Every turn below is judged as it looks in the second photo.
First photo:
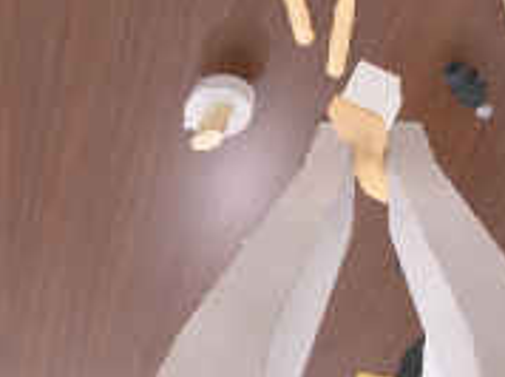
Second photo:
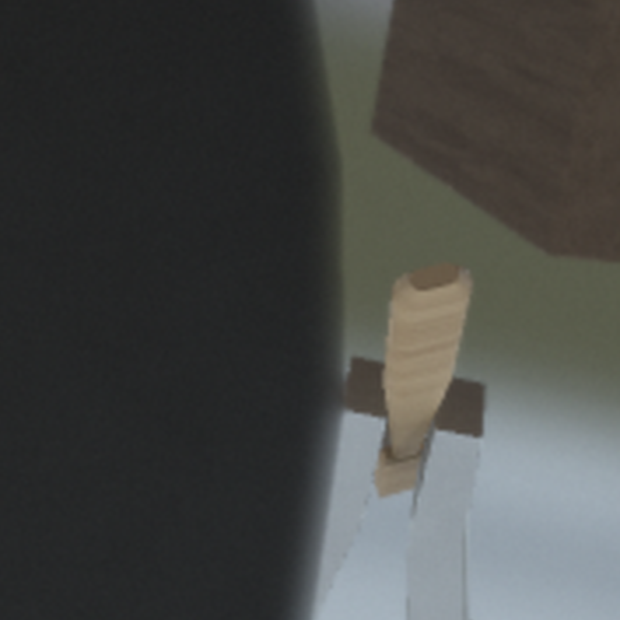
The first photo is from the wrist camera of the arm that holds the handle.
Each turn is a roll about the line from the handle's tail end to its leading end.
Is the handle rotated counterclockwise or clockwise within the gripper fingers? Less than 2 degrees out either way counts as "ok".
counterclockwise
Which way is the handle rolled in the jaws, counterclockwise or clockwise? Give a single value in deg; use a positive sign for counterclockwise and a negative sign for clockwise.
+27
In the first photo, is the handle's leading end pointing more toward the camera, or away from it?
away
